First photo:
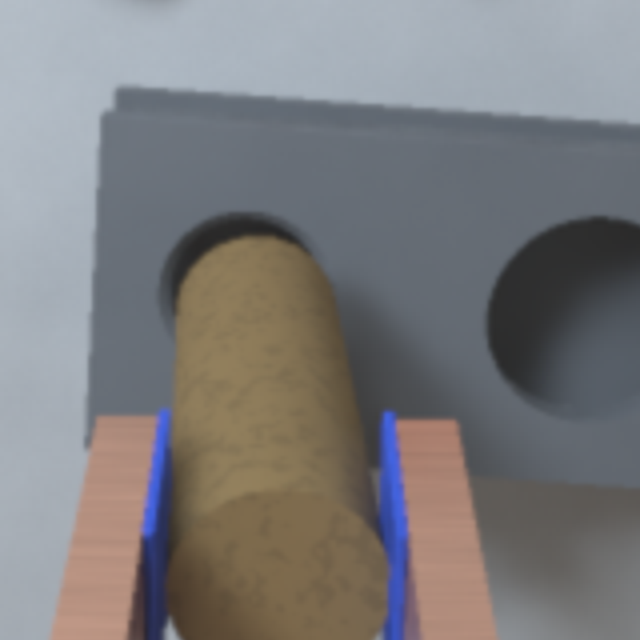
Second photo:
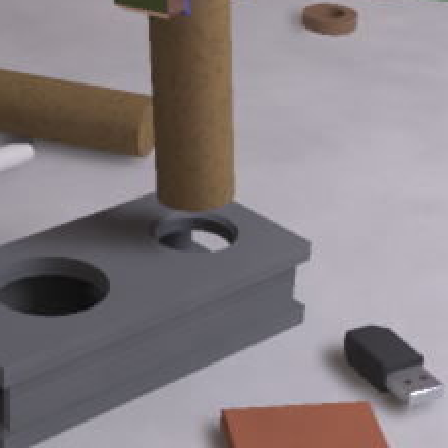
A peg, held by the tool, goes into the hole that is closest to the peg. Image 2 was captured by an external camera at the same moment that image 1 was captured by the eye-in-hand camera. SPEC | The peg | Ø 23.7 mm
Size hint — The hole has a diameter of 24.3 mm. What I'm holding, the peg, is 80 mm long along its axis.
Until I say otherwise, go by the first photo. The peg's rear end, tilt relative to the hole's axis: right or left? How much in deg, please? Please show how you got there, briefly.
Tip at (257, 312)
50 mm back along its center line: (268, 462)
If it were straight, that would be at (250, 435)
The difference has a component of 19.8 px right
At about 8.3 px/mm, that's 19.8 / 8.3 = 2.4 mm
Its rear end leans asin(2.4 / 50) = 3° that way, so its tip points left
=> right, 3°
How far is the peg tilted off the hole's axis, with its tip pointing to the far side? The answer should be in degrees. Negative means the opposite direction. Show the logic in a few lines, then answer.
If it were straight, the peg would be seen about 17° from end-on
It's seen about 21° from end-on
Its rear end leans 21 - 17 = 4° to the far side, so its tip points to the near side
=> -4
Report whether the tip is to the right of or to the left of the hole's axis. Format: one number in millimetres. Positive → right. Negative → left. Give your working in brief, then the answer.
Tip at (257, 312), hole at (246, 296)
Gap along the axis ≈ 14.0 mm
Pushed straight in, it lands at (258, 286)
Its miss has a component of 11.6 px right
Scale that way ≈ 6.38 px/mm
Offset = 11.6 / 6.38 = 1.8 mm
=> 1.8
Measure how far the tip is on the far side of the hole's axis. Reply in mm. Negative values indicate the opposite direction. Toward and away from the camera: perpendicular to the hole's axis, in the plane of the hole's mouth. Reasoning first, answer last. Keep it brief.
The first photo: tip at (257, 312), hole at (246, 296)
The second photo: tip at (195, 194), hole at (194, 230)
Let g be the gap along the axis, d the offset away from the first photo's camera, and s the offset to the right in the first photo
s ≈ 1.8 mm
In the first photo it looks 2.3 mm out along the axis: 0.29 g + 0.96 d - 0.01 s = 2.3
In the second photo it looks 11.1 mm out along the axis: 0.88 g + 0.34 d - 0.33 s = 11.1
Solving: g = 14.0 mm, d = -1.8 mm
=> -1.8
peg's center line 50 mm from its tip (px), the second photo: (190, 37)
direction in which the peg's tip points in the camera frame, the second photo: [0.02, 0.90, 0.43]
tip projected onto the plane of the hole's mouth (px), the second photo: (193, 234)
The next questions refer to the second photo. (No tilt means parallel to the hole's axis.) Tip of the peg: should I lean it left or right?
Left.
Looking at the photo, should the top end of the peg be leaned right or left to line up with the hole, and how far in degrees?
Right, 5°
